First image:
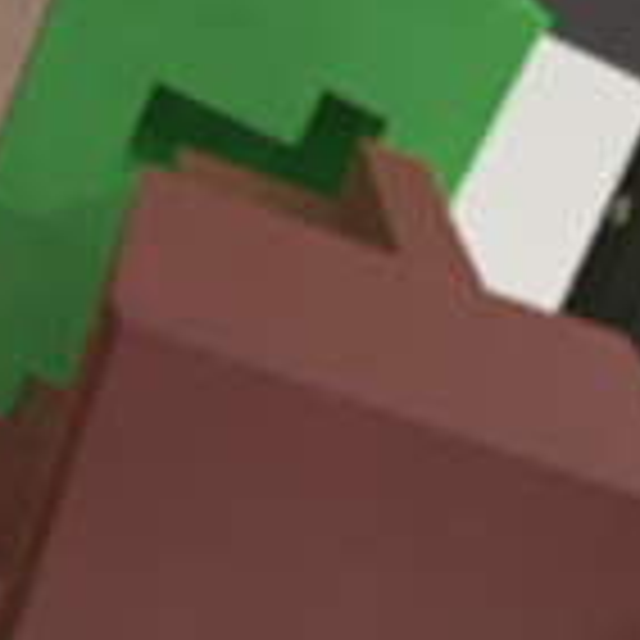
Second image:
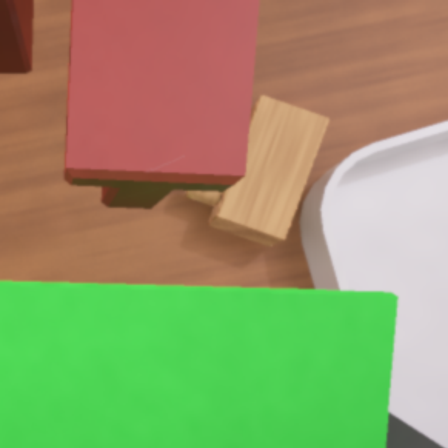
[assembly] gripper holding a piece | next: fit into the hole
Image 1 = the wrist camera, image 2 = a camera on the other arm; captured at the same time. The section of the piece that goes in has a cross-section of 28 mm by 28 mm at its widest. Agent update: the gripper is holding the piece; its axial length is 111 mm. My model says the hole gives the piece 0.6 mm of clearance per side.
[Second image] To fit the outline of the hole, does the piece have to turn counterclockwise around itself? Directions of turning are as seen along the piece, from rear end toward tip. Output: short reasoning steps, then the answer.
Across its tip, its midline runs from (68, 193) to (210, 199)
Matched to the hole, that would run from (68, 194) to (212, 198)
So it's rolled about 6° counterclockwise
Final answer: no

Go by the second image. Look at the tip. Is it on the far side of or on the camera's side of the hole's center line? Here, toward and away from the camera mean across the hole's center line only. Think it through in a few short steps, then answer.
The second image: tip at (140, 196), hole at (136, 293)
The first image: tip at (275, 228), hole at (239, 173)
Let g be the gap along the axis, d the offset away from the second image's camera, and s the offset to the right in the second image
s ≈ -0.1 mm
In the second image it looks 17.3 mm out along the axis: 1.0 g - 0.05 d = 17.3
In the first image it looks 5.1 mm across the axis (right is positive): -0.92 d + 0.39 s = 5.1
Solving: g = 17.0 mm, d = -5.6 mm
Final answer: camera's side

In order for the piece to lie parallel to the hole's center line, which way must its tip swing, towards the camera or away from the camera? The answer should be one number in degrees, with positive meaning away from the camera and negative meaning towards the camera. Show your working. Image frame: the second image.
Tip at (140, 196)
30 mm back along its center line: (150, 19)
If it were straight, that would be at (148, 21)
The difference has a component of 2.2 px towards the camera
At about 2.98 px/mm, that's 2.2 / 2.98 = 0.7 mm
Its rear end leans asin(0.7 / 30) = 1° that way, so its tip points away from the camera
Final answer: -1

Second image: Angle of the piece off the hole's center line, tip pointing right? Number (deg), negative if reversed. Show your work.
Tip at (140, 196)
30 mm back along its center line: (150, 19)
If it were straight, that would be at (148, 21)
The difference has a component of 2.2 px right
At about 5.82 px/mm, that's 2.2 / 5.82 = 0.4 mm
Its rear end leans asin(0.4 / 30) = 1° that way, so its tip points left
Final answer: -1
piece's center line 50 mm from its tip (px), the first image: (288, 364)
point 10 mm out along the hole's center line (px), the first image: (237, 191)
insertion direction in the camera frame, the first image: [-0.01, -0.42, 0.91]
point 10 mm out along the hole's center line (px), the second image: (138, 240)
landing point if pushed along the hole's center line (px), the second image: (135, 292)
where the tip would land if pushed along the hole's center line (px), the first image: (276, 195)

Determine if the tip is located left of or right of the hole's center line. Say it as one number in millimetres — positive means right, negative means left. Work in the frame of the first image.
+4.8

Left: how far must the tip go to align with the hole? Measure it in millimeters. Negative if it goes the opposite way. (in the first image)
+4.8

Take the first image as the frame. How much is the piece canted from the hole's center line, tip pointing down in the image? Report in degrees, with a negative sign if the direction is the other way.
0

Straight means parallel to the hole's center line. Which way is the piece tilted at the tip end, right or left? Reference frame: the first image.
Left

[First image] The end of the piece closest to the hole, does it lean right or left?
It leans left.
